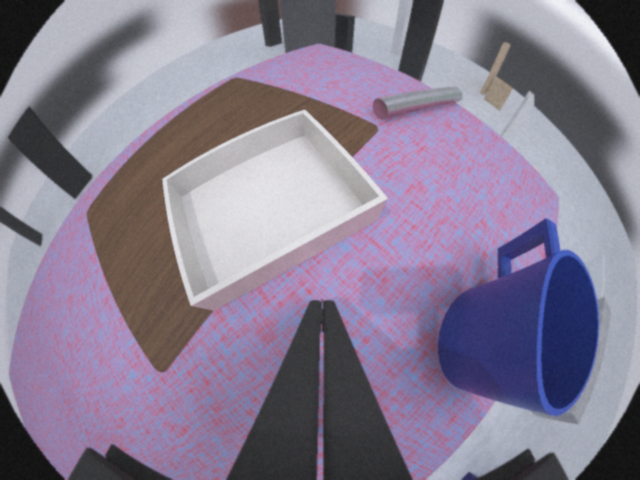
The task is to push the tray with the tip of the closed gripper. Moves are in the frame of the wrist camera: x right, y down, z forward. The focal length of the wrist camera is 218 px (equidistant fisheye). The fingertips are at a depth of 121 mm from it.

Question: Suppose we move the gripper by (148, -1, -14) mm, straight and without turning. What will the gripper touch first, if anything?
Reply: The mug
